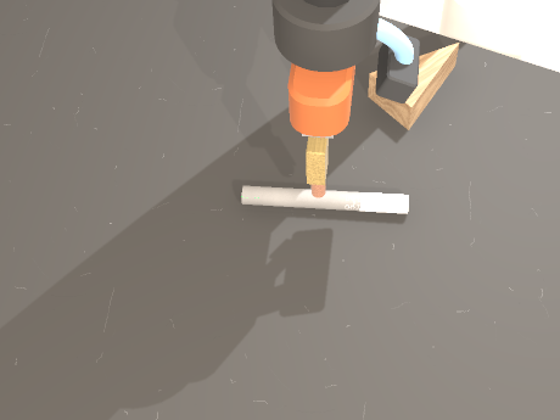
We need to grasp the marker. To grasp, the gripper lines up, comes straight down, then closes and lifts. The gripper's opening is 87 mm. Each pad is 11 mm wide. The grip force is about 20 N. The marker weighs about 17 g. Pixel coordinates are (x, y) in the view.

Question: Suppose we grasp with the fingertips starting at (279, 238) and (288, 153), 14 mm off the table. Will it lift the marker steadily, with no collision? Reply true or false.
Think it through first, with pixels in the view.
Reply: Way in: clear.
The fingers overlap it by 2 mm from their tips.
They meet a corner or a slope.
That's too steep for friction to hold.
Answer: false
